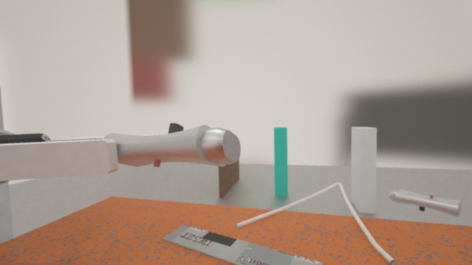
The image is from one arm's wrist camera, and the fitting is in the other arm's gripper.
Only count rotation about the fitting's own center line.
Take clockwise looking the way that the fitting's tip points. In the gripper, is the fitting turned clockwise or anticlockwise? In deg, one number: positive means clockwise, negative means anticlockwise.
-22
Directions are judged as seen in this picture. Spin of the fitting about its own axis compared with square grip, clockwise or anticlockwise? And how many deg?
22 degrees clockwise
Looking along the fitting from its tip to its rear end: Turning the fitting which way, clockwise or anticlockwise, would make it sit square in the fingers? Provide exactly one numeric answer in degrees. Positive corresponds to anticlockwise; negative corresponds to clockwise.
22
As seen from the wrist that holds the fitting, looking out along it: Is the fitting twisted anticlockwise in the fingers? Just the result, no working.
Yes
